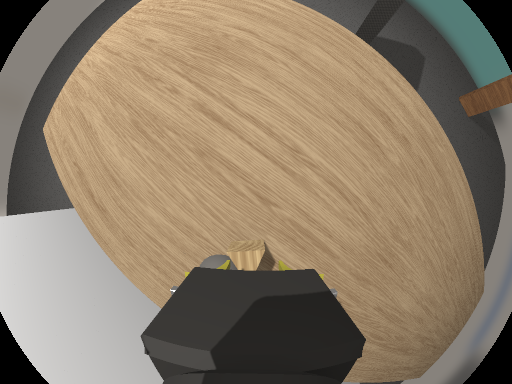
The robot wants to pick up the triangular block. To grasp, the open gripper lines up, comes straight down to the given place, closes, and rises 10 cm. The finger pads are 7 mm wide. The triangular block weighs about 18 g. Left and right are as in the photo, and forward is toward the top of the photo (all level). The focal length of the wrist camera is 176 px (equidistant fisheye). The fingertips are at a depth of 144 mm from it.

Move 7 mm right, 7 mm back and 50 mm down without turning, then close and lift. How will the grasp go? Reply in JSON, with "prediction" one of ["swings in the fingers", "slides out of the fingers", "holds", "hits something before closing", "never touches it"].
{"prediction": "hits something before closing"}
